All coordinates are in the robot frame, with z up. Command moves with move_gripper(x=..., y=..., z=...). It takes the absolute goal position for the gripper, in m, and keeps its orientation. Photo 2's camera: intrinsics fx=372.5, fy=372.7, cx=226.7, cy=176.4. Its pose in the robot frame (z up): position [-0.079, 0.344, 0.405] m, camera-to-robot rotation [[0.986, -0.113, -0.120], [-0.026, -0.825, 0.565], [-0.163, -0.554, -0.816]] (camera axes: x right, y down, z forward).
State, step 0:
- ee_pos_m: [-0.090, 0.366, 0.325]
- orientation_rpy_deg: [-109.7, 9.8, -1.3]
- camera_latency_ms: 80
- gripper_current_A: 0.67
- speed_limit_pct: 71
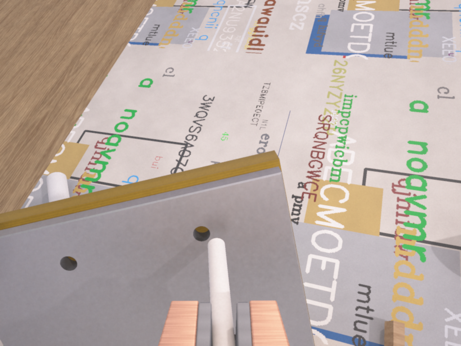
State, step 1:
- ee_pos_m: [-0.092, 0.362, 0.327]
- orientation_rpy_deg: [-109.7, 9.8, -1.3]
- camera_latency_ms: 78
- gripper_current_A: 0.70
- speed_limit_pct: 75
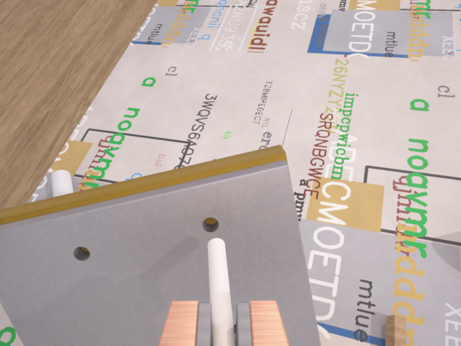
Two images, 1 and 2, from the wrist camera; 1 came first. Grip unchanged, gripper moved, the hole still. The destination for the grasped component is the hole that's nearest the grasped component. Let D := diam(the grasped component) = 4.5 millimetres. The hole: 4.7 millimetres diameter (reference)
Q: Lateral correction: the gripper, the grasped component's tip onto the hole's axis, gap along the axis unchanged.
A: move_gripper(x=-0.093, y=0.363, z=0.328)
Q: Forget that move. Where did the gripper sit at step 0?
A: [-0.090, 0.366, 0.325]
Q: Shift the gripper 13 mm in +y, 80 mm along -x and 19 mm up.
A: move_gripper(x=-0.172, y=0.375, z=0.346)
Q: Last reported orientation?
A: [-109.7, 9.8, -1.3]
